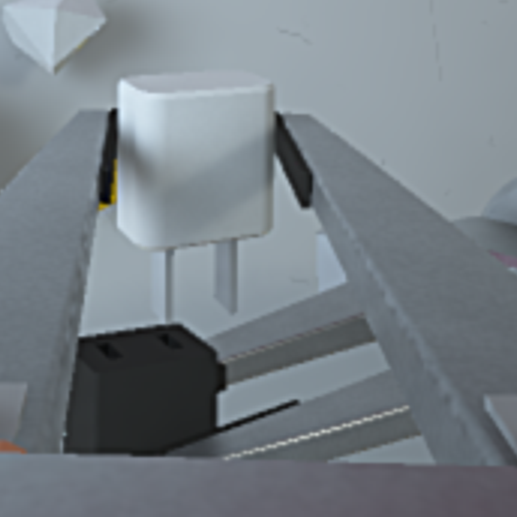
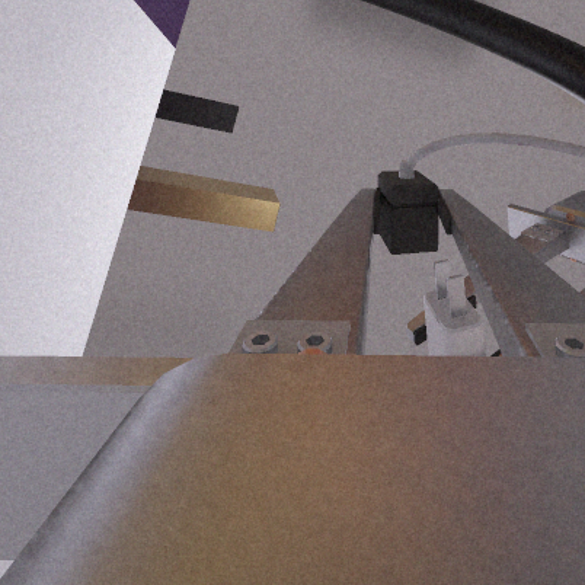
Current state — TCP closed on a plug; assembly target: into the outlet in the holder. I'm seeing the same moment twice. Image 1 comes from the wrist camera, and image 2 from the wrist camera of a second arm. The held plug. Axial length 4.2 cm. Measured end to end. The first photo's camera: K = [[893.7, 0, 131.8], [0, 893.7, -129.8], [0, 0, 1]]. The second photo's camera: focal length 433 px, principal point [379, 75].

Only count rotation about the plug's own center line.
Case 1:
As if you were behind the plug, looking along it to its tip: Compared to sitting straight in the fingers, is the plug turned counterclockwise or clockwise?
Counterclockwise
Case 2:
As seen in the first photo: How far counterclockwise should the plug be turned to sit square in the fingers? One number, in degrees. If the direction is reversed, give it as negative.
-22.4
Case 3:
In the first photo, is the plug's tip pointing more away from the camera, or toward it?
Away
